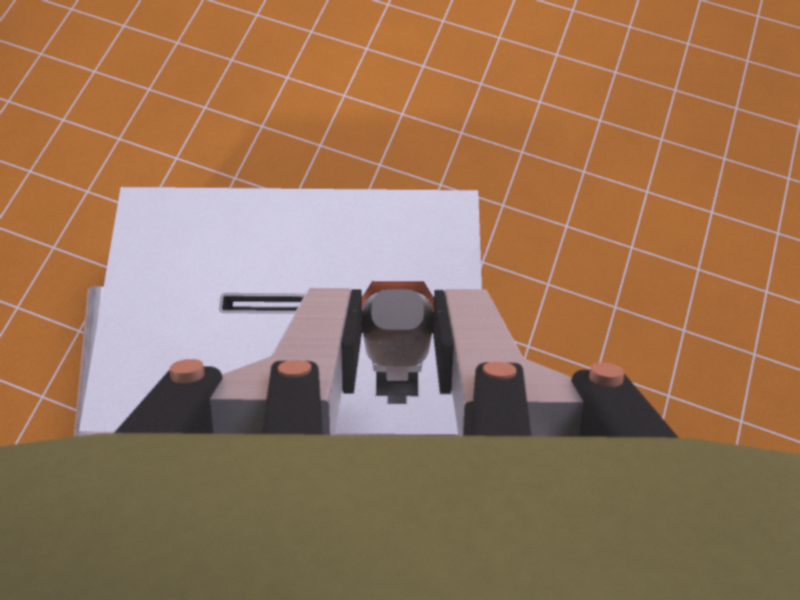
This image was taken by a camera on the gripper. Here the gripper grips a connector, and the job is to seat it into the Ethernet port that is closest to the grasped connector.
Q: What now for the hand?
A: It's lined up and straight, so slide it straight in.
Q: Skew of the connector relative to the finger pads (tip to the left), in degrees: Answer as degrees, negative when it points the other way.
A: 0
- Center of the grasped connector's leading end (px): (397, 358)
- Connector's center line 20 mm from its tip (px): (397, 334)
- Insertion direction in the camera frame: [-0.01, 0.34, 0.94]
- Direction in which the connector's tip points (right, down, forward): [0.00, 0.34, 0.94]
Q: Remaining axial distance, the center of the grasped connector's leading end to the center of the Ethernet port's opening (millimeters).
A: Hard to tell from nearly end-on: roughly 13 to 33 mm. A look from the side would help.
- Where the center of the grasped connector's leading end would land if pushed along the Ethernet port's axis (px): (397, 384)
